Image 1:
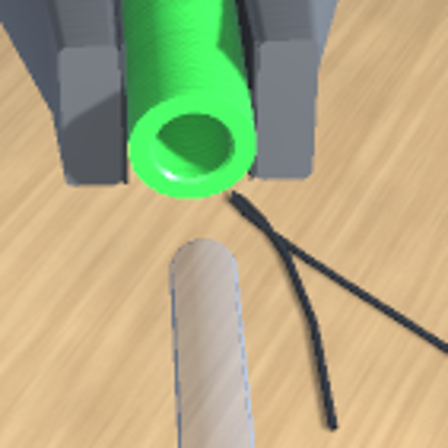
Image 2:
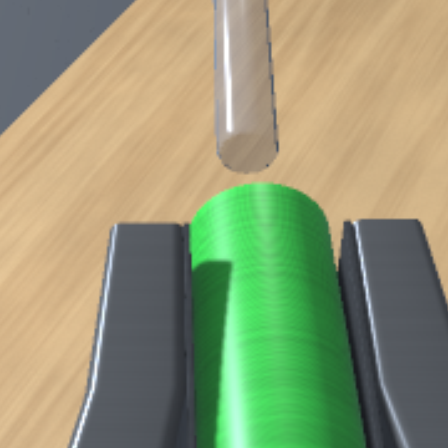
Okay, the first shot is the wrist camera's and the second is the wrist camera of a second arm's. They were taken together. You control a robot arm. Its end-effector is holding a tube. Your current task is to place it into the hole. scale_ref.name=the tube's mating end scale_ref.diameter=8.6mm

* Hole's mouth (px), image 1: [192, 148]
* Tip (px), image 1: [202, 264]
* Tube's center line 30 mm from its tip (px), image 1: [214, 420]
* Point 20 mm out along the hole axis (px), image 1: [202, 245]
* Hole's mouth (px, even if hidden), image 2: [258, 237]
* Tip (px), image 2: [247, 153]
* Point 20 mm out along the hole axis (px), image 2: [248, 134]
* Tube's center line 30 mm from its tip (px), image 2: [241, 18]
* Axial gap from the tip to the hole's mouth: 19.9 mm
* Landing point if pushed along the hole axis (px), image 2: [257, 256]
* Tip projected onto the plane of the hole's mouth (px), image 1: [192, 167]

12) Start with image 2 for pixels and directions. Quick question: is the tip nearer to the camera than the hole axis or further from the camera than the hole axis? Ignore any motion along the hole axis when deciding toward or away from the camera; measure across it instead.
Further

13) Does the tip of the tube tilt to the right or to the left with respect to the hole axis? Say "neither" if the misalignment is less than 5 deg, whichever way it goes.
neither

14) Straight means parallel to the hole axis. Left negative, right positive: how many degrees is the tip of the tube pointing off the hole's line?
-1.9°

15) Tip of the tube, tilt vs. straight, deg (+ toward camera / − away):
-4.5°

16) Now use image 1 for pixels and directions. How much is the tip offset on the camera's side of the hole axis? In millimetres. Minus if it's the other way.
-3.2
